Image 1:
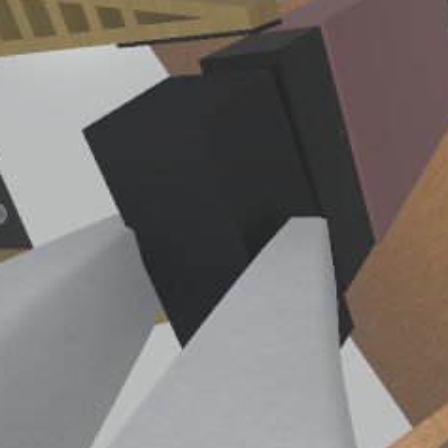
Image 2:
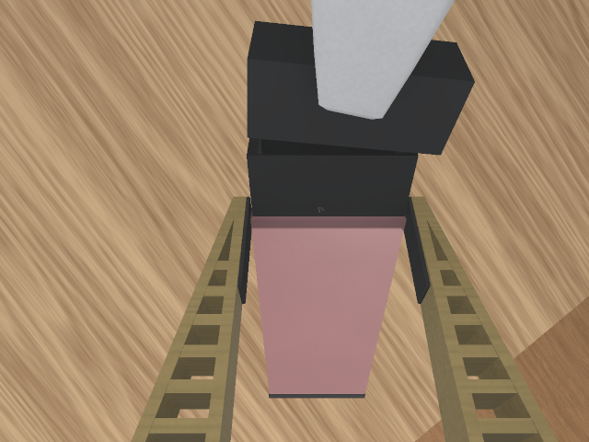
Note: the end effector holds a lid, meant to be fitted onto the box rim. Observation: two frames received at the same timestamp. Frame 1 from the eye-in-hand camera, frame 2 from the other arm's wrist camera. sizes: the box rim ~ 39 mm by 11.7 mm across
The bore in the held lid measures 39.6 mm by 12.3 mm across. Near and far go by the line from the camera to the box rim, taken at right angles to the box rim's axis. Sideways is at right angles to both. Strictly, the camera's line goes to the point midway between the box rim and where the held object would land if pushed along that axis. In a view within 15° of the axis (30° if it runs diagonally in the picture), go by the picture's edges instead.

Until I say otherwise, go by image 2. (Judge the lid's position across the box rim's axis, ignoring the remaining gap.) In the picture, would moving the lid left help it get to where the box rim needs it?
Yes

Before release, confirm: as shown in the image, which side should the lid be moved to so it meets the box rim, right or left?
Left

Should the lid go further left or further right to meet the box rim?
left

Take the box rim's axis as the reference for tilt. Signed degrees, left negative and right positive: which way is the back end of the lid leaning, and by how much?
+6.2°

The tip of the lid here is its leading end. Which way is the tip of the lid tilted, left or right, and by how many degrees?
Left, 6.2 degrees

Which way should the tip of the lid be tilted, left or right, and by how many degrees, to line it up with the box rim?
Right, 6.2 degrees

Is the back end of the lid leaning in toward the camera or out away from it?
toward

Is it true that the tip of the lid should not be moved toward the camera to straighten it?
No

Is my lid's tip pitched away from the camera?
Yes.

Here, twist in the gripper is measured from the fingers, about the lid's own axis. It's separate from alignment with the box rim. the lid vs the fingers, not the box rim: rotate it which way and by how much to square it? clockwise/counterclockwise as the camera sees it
clockwise, 9.6°
